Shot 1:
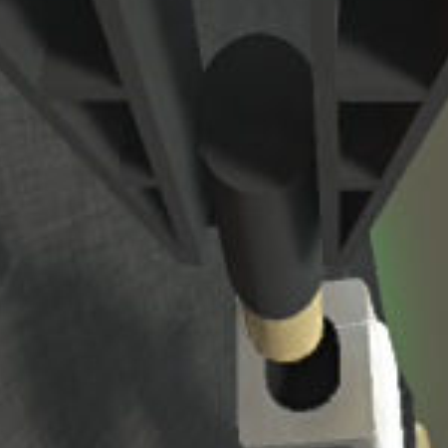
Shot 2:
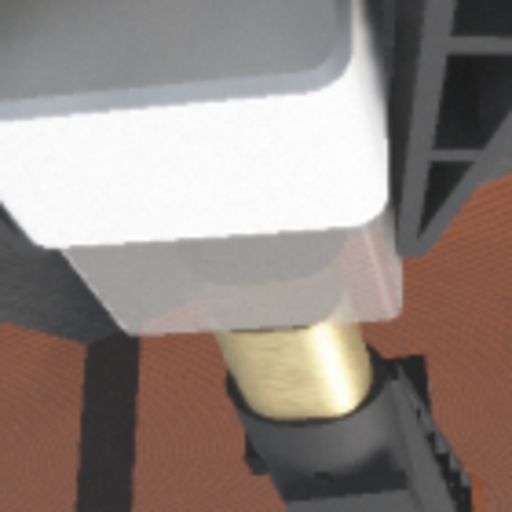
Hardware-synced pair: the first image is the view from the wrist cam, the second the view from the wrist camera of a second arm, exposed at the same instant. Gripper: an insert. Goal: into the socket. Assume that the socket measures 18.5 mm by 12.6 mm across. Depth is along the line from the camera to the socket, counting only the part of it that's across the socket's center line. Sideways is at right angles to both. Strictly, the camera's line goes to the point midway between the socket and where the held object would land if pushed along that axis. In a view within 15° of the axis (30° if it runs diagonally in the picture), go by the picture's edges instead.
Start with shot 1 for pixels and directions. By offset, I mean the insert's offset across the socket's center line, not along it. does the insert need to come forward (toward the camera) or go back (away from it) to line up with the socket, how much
forward, 2.0 mm
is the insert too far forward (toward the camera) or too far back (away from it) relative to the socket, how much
too far back, 2.0 mm
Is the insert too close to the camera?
No.
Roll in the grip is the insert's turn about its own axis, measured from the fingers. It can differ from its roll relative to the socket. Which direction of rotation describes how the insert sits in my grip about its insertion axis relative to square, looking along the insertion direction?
Counterclockwise
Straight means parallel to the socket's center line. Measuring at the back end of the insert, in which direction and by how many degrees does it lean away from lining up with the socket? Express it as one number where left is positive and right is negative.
-7°
